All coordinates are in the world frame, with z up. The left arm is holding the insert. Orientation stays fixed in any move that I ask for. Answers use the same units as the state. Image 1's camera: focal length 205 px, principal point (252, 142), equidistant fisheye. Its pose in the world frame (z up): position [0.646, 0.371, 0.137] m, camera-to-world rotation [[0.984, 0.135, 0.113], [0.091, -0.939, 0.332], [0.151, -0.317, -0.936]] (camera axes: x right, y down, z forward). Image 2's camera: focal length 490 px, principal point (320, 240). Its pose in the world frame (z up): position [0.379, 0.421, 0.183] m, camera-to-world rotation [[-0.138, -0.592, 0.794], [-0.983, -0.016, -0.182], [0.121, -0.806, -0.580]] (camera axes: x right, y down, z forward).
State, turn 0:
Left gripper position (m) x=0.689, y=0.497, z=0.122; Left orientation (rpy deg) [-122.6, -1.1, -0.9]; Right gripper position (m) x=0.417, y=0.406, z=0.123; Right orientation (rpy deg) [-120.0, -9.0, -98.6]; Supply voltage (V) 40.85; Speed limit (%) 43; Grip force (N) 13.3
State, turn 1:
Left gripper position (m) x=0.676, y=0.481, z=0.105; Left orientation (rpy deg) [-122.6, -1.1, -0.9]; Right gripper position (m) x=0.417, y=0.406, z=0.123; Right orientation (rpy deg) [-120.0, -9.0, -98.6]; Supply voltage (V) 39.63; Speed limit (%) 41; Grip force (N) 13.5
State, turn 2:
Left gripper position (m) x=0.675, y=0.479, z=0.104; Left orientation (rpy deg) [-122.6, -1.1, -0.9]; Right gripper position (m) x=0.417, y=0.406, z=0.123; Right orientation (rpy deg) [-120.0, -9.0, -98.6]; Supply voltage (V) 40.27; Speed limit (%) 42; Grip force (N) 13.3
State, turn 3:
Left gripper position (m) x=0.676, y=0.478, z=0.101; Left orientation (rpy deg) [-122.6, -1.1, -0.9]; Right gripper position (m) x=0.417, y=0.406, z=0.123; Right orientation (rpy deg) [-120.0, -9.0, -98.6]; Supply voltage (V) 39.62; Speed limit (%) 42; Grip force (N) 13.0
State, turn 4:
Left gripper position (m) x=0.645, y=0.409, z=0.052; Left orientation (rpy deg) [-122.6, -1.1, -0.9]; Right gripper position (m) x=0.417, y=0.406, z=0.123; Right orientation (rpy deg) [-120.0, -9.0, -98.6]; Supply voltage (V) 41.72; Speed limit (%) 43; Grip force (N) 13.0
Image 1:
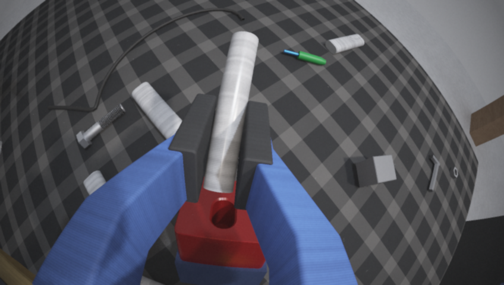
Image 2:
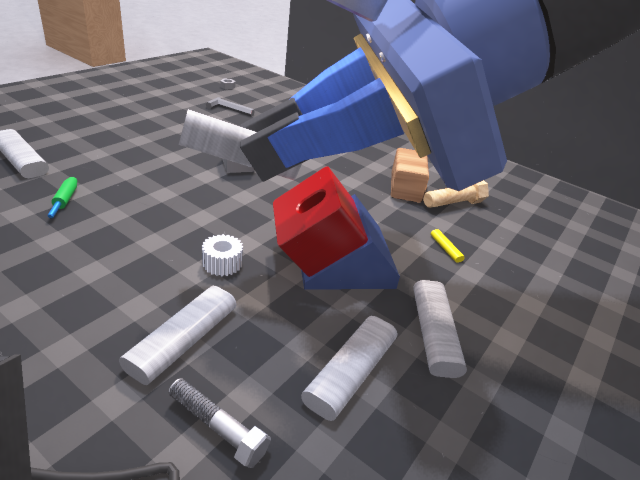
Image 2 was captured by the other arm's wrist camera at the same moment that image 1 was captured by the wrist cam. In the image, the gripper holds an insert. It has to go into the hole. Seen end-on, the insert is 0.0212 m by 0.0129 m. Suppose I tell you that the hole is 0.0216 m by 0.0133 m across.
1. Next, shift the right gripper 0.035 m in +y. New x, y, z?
x=0.417, y=0.441, z=0.123
